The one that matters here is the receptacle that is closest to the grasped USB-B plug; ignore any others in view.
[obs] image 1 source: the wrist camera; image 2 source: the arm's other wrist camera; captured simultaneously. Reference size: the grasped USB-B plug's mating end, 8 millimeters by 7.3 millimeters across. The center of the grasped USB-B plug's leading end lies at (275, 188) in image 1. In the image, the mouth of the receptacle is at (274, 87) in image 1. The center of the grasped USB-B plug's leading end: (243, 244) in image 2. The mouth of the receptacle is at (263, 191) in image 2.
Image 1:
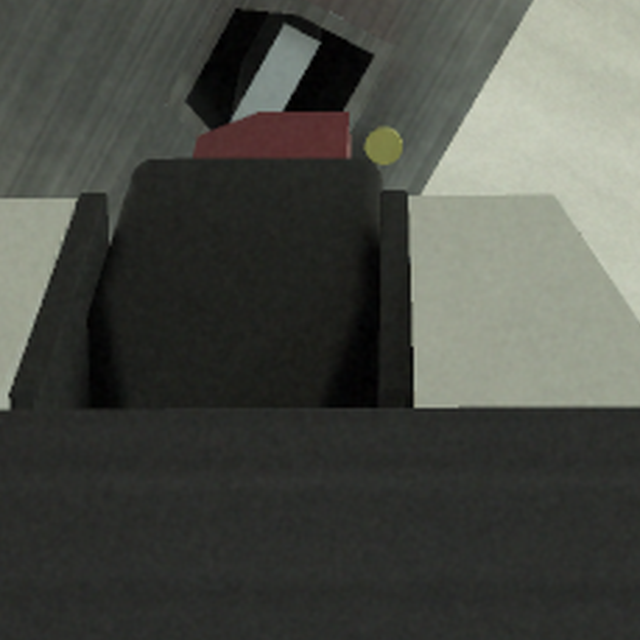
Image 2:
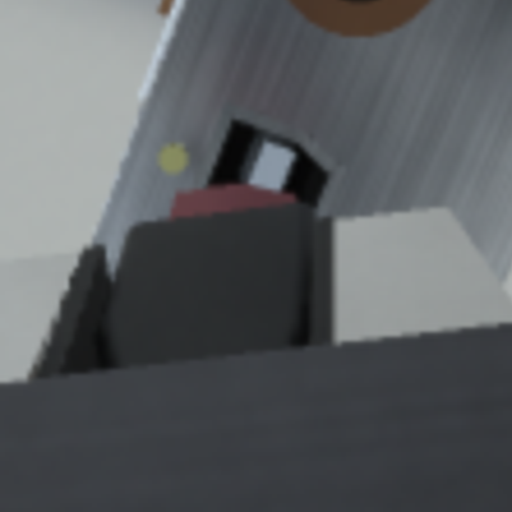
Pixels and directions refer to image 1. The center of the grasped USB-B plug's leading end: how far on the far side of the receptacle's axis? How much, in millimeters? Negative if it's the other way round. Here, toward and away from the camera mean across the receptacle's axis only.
1
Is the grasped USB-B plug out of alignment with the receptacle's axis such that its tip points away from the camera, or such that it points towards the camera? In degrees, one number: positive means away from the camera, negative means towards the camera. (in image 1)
-0.8
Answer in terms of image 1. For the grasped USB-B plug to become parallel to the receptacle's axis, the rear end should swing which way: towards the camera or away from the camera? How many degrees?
0.8° towards
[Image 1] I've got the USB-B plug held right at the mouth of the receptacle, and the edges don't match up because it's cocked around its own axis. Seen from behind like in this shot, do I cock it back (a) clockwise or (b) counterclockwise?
a
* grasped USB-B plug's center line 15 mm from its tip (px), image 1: (255, 317)
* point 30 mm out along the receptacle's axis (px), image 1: (238, 311)
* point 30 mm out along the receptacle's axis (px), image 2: (244, 366)
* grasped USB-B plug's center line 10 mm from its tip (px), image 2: (236, 301)
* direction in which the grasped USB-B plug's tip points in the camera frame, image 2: [0.01, -0.22, 0.98]
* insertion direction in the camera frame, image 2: [0.02, -0.23, 0.97]
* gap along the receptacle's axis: 13 mm
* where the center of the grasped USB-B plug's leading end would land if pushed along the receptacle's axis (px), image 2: (251, 180)
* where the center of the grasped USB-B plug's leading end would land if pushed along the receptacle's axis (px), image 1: (287, 103)
